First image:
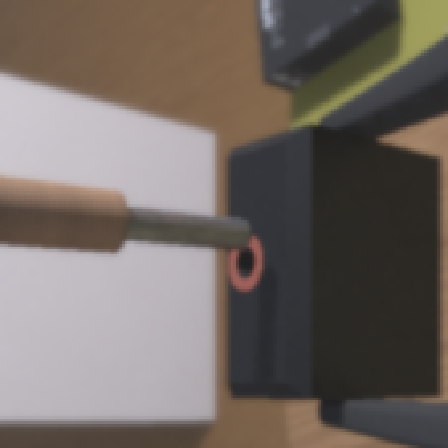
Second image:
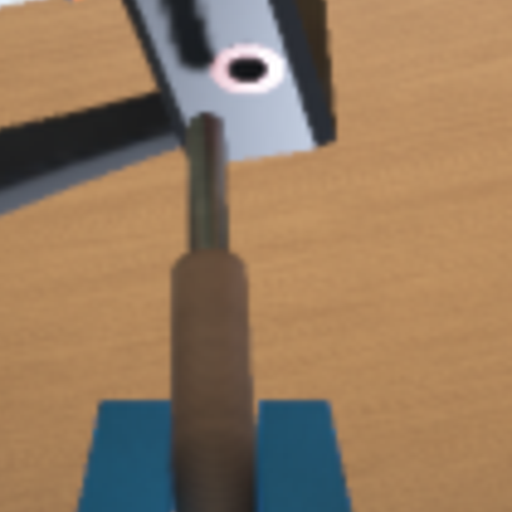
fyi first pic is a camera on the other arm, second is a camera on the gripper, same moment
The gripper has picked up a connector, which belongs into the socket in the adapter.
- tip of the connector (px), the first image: (245, 235)
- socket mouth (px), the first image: (245, 262)
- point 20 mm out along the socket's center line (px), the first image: (109, 247)
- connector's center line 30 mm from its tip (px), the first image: (7, 211)
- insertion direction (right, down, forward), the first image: [0.73, 0.00, 0.68]
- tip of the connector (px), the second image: (205, 121)
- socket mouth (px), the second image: (247, 69)
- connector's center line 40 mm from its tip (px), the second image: (215, 506)
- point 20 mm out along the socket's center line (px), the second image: (251, 234)
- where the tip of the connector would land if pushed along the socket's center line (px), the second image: (206, 92)
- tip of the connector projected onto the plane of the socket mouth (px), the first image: (269, 239)

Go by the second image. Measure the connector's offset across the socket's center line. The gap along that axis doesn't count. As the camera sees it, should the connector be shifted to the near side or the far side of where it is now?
the near side

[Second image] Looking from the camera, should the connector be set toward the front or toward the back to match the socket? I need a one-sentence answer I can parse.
It should be set toward the front.

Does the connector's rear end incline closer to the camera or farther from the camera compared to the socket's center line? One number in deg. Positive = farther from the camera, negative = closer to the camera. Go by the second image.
-1.7

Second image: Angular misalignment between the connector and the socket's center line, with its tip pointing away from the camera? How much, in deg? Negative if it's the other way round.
1.7

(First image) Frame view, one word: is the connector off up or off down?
up

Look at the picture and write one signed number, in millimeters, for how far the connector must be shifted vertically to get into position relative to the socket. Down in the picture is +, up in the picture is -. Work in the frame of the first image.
+3.5 mm
